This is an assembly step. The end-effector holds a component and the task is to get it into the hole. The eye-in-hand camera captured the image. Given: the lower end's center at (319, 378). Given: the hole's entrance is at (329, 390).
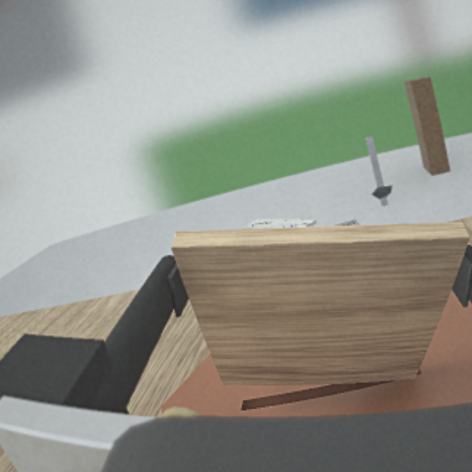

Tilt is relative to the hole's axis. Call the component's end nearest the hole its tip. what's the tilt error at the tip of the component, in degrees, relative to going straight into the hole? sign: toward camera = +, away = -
-26.8°
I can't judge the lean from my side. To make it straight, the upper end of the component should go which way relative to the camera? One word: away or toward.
away
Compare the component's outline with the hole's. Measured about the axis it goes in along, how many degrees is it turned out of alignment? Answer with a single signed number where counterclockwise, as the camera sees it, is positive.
-1.6 degrees
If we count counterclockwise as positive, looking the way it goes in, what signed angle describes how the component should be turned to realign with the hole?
1.6°
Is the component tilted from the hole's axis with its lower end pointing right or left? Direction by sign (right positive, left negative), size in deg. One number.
-8.7
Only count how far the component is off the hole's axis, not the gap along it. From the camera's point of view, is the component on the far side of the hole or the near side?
The near side
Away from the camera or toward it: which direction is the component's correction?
Away from the camera.
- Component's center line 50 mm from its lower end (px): (321, 290)
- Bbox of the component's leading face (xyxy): [223, 365, 414, 385]
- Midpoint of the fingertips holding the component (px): (320, 268)
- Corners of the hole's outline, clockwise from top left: (243, 400), (418, 363), (422, 373), (240, 410)
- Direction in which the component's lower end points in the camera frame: [0.05, 0.73, 0.69]
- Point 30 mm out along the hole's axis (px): (308, 324)
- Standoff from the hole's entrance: 9.1 mm
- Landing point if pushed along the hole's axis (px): (325, 396)
